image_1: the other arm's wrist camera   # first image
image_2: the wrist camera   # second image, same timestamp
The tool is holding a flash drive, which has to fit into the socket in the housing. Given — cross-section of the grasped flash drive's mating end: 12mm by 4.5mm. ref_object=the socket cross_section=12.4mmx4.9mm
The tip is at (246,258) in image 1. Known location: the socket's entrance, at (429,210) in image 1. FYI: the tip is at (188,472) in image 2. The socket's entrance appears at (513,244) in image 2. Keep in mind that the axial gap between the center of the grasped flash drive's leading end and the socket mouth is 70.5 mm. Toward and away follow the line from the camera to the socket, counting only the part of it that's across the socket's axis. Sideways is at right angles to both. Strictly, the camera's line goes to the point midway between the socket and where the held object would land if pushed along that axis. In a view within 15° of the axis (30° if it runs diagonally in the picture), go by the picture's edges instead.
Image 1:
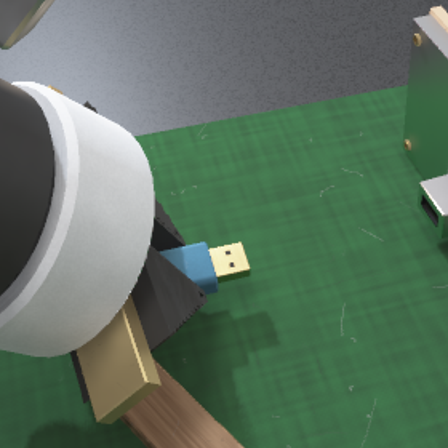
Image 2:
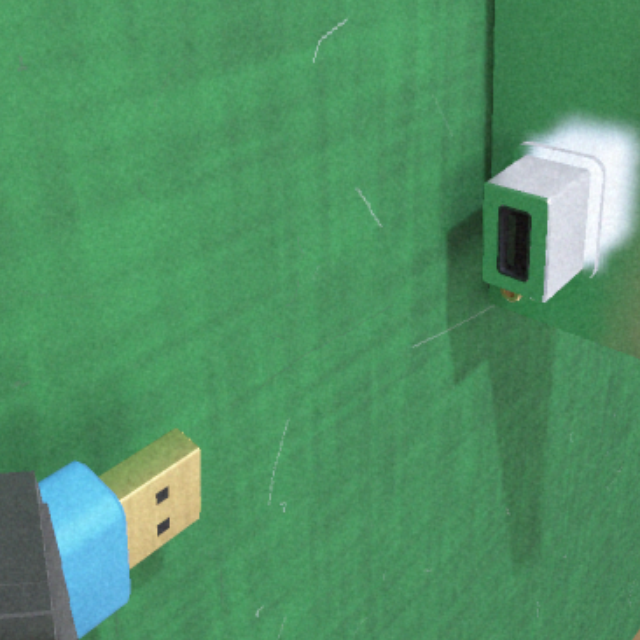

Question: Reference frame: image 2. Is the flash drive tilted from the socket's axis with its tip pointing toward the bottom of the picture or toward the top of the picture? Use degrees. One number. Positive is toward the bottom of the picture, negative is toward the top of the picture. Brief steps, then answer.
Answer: Tip at (188,472)
10 mm back along its center line: (119,520)
If it were straight, that would be at (120,525)
The difference has a component of 4.2 px toward the top of the picture
At about 9.22 px/mm, that's 4.2 / 9.22 = 0.5 mm
Its tail end leans asin(0.5 / 10) = 3° that way, so its tip points toward the bottom of the picture
Answer: 3
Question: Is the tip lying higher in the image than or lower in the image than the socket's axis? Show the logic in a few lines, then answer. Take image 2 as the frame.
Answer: Tip at (188,472), socket at (513,244)
Gap along the axis ≈ 70.5 mm
Pushed straight in, it lands at (510,227)
Its miss has a component of 14.8 px toward the top of the picture
Scale that way ≈ 6.11 px/mm
Offset = 14.8 / 6.11 = 2.4 mm
Answer: Higher
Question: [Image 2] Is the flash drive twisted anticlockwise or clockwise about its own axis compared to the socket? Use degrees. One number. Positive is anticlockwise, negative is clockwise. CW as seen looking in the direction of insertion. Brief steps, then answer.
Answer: Across its tip, its midline runs from (176,461) to (201,484)
Matched to the socket, that would run from (176,464) to (201,481)
So it's rolled about 9° clockwise
Answer: -9
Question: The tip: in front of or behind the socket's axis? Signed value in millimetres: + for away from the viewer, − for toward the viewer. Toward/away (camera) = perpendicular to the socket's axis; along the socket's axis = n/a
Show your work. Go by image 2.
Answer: Image 2: tip at (188,472), socket at (513,244)
Image 1: tip at (246,258), socket at (429,210)
Let g be the gap along the axis, d the offset away from image 2's camera, and s the offset downward in image 2
s ≈ -2.4 mm
In image 2 it looks 45.3 mm out along the axis: 0.66 g + 0.75 d + 0.01 s = 45.3
In image 1 it looks 65.9 mm out along the axis: 0.92 g - 0.01 d - 0.39 s = 65.9
Solving: g = 70.6 mm, d = -1.7 mm
Answer: -1.7
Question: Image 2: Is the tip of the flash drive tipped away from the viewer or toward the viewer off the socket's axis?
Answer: Away
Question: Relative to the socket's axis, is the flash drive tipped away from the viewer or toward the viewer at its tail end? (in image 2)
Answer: Toward
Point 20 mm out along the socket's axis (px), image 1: (380,224)
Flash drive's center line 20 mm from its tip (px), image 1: (189,271)
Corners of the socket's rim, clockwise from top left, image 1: (422,195), (438,216), (436,226), (421,204)
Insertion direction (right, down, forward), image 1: [0.92, -0.30, 0.26]
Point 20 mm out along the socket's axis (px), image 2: (444,298)
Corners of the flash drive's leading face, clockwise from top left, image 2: (176,425), (202,447), (201,518), (177,495)
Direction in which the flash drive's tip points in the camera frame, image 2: [0.71, -0.35, 0.61]
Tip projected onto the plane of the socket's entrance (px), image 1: (425,206)
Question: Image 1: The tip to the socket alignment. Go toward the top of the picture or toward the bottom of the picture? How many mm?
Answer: Down, 1.7 mm
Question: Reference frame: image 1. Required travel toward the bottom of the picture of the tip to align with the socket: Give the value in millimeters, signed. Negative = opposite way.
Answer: 1.7
